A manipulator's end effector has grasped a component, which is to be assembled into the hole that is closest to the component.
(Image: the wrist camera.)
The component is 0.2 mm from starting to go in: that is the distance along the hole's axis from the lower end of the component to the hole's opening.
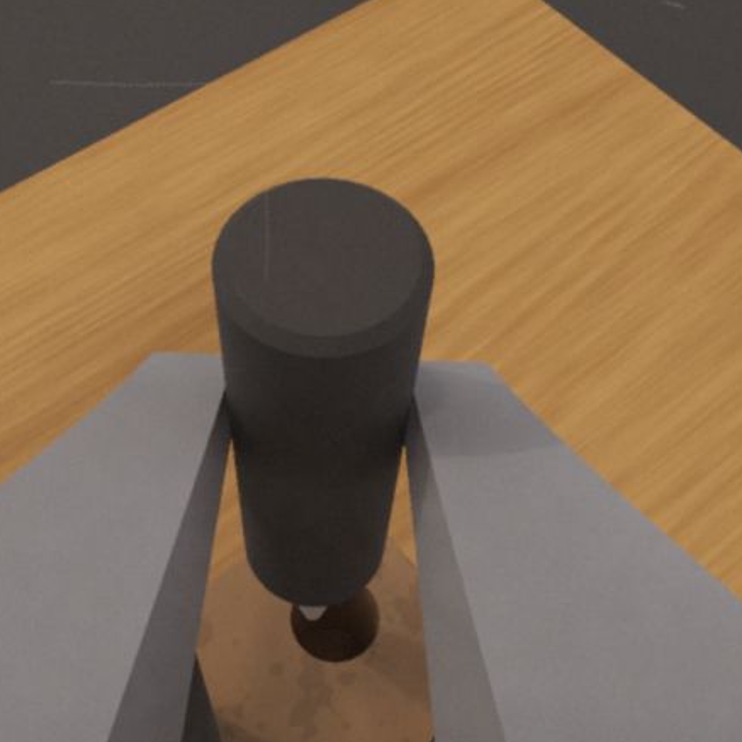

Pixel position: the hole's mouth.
[335, 617]

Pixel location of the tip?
[312, 611]

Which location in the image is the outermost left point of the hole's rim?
[290, 614]

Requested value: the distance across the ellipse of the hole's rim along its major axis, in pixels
90

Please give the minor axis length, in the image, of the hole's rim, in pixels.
88

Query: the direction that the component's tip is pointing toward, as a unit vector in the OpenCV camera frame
[-0.02, 0.54, 0.84]

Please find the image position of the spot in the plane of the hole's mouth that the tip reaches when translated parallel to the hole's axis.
[312, 611]

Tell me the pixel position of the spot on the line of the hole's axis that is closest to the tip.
[335, 617]
